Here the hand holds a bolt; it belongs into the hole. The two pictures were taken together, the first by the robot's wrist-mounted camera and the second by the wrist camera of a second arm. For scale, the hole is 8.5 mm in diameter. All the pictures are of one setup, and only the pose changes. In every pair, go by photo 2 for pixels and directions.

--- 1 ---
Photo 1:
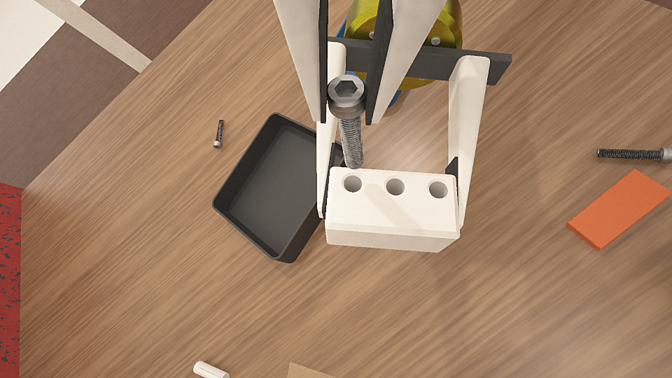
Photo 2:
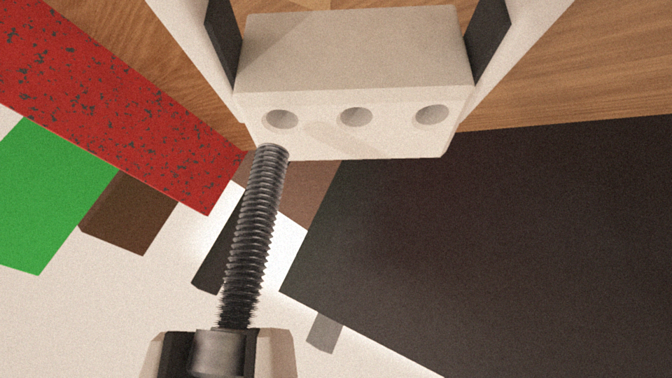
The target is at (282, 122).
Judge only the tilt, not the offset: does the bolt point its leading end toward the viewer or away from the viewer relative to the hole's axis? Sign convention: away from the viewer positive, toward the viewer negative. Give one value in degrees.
-1
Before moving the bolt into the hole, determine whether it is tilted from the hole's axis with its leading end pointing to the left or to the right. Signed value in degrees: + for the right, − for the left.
6
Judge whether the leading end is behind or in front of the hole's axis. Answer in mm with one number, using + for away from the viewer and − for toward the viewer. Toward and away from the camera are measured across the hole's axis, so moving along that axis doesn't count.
-4

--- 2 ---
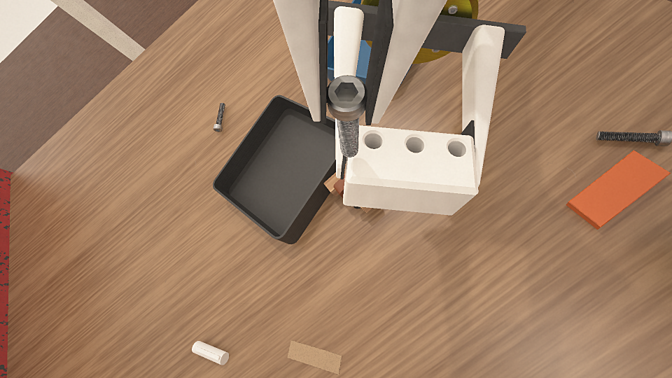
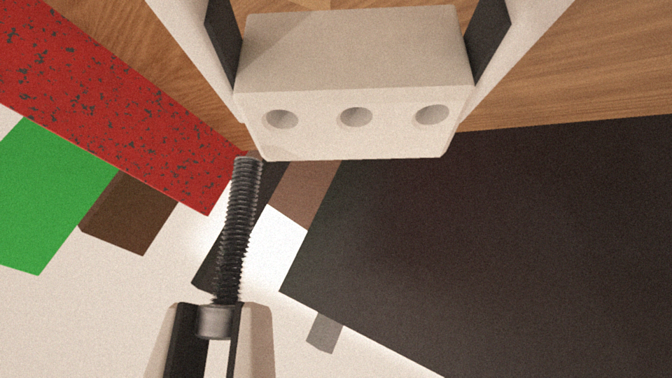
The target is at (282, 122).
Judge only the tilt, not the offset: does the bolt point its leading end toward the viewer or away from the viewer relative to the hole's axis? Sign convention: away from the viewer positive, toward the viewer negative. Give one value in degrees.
-10
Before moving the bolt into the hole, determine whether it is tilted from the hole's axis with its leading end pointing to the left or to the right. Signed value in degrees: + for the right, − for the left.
2
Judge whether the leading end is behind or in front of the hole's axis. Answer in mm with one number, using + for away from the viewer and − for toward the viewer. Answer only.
12

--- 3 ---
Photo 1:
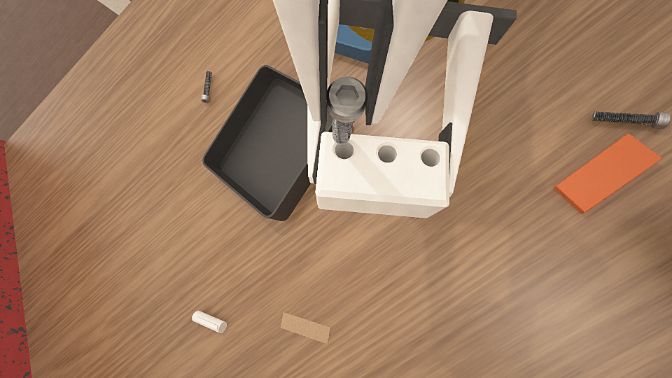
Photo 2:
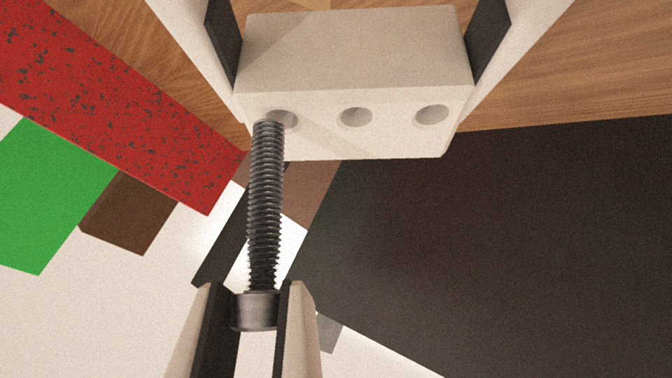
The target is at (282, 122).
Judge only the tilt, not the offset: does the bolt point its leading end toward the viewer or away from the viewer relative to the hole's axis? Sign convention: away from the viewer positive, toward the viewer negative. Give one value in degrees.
-9
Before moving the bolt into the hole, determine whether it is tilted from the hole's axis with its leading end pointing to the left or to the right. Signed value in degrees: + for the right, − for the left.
-3
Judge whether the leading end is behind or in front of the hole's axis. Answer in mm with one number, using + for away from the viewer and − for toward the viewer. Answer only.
-4

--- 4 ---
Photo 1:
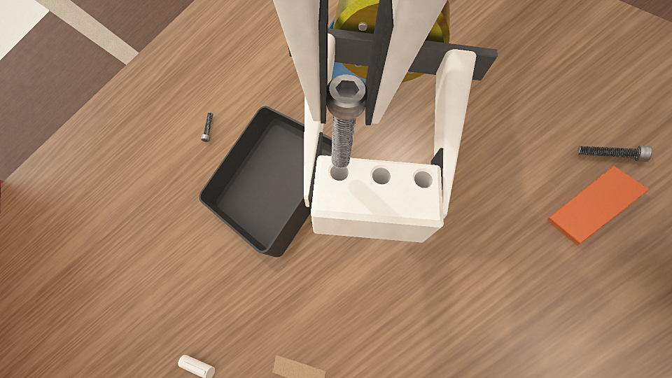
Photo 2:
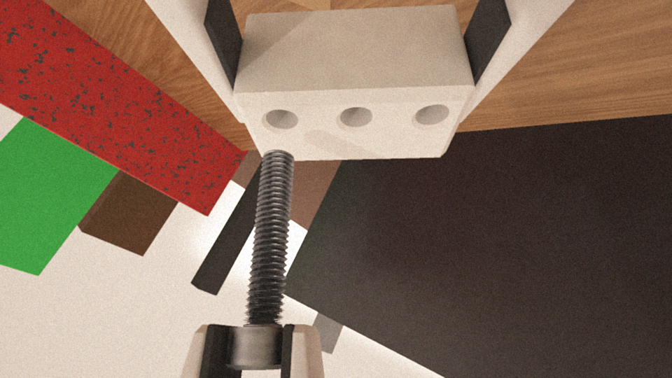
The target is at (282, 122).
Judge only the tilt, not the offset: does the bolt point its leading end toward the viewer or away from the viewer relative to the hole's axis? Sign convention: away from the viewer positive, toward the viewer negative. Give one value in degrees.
0
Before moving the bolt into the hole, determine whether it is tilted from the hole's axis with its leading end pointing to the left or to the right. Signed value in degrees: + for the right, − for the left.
0
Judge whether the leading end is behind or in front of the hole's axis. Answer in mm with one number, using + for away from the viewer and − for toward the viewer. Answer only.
0

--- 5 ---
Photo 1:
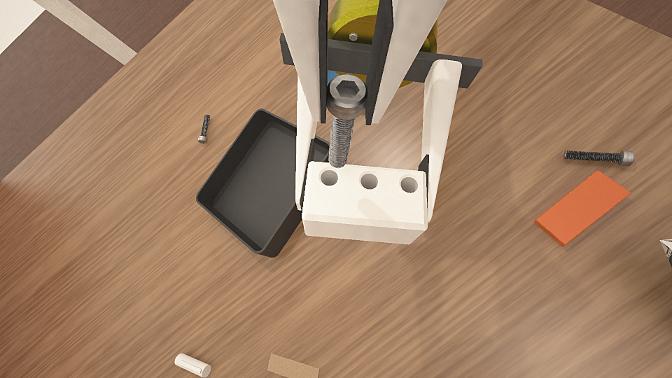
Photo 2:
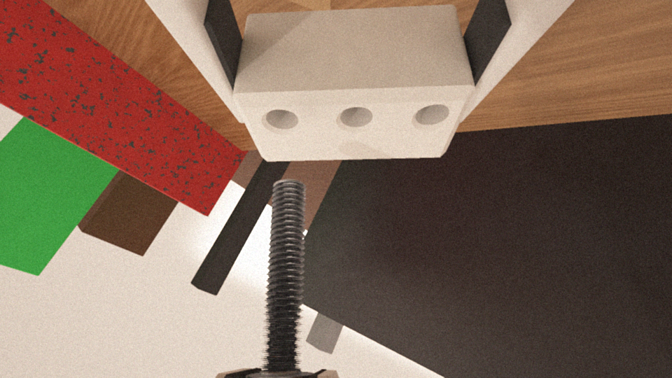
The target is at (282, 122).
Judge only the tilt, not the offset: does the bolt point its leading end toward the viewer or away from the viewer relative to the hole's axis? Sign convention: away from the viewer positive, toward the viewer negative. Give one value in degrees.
0
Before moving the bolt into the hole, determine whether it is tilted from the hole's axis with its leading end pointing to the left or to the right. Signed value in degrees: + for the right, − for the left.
-1
